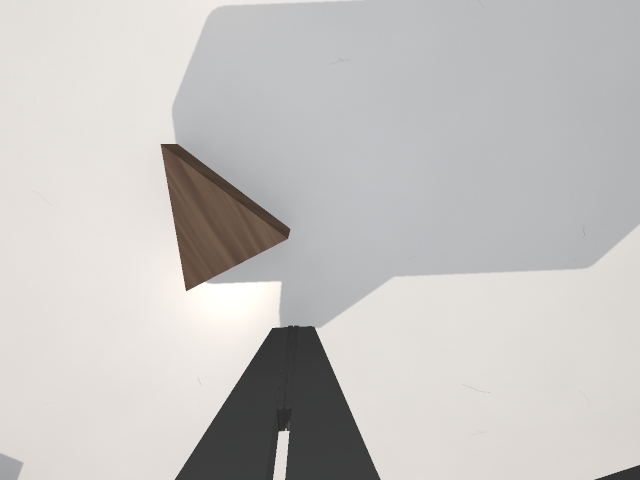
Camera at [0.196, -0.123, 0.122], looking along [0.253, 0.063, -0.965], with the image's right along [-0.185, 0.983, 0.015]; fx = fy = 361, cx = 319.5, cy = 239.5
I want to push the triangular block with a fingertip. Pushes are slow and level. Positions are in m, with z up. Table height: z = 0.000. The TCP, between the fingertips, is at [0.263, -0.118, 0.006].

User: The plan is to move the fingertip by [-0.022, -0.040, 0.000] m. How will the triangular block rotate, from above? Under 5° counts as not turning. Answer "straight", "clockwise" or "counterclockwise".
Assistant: clockwise

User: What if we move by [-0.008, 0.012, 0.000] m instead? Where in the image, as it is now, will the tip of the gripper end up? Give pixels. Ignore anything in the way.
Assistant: [332, 318]

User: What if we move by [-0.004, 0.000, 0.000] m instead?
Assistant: [295, 325]

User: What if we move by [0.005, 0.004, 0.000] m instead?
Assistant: [301, 347]
